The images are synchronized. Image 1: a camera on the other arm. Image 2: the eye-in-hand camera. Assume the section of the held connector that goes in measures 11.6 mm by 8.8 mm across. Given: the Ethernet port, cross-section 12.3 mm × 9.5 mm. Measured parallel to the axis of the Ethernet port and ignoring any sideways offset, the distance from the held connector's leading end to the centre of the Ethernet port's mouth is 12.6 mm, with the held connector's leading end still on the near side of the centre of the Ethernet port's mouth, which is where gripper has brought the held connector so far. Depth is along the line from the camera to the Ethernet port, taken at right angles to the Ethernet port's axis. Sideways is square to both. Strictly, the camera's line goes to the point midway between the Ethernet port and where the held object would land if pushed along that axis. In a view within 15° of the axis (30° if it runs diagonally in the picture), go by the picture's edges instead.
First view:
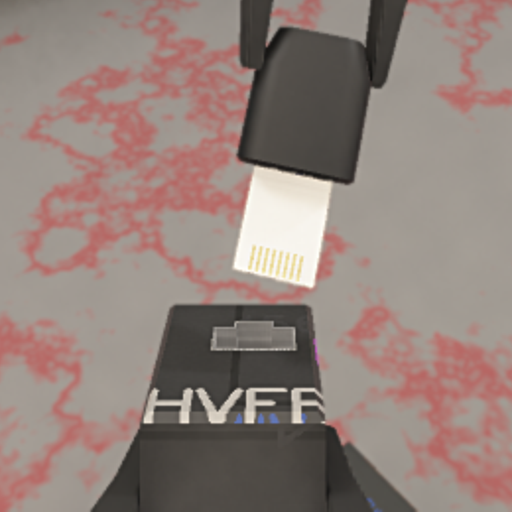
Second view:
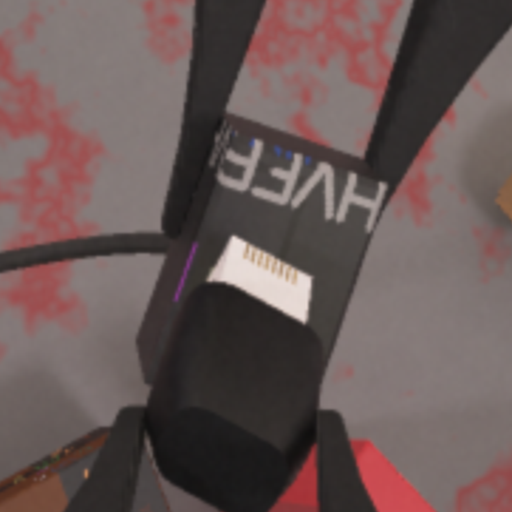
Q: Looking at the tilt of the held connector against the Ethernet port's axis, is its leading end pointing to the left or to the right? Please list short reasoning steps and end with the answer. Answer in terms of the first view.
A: Leading end at (274, 277)
30 mm back along its center line: (313, 75)
If it were straight, that would be at (274, 71)
The difference has a component of 41.5 px to the right
At about 6.65 px/mm, that's 41.5 / 6.65 = 6.2 mm
Its tail end leans asin(6.2 / 30) = 12° that way, so its leading end points to the left
Answer: Left
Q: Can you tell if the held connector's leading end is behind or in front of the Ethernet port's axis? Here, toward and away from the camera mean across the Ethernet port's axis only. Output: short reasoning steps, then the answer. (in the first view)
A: The first view: leading end at (274, 277), Ethernet port at (253, 338)
The second view: leading end at (261, 276), Ethernet port at (244, 309)
Let g be the gap along the axis, d the offset away from the first view's camera, and s the offset to the right in the first view
s ≈ 3.0 mm
In the first view it looks 8.1 mm out along the axis: 0.91 g + 0.42 d = 8.1
In the second view it looks 3.6 mm across the axis (right is positive): -0.71 d - 0.71 s = 3.6
Solving: g = 12.6 mm, d = -8.1 mm
Answer: In front
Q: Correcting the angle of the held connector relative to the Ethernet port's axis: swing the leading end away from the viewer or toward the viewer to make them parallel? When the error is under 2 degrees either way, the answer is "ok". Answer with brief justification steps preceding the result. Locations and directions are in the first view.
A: If it were straight, the held connector would be seen about 69° from end-on
It's seen about 85° from end-on
Its tail end leans 85 - 69 = 16° away from the viewer, so its leading end points toward the viewer
Answer: Away
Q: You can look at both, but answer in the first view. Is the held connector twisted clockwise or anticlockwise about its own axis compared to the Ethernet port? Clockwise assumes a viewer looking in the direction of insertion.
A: Clockwise
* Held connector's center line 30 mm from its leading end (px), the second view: (229, 426)
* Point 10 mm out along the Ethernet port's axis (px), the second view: (257, 337)
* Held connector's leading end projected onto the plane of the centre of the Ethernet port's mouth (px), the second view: (244, 245)
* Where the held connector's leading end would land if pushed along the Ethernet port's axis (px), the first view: (274, 364)
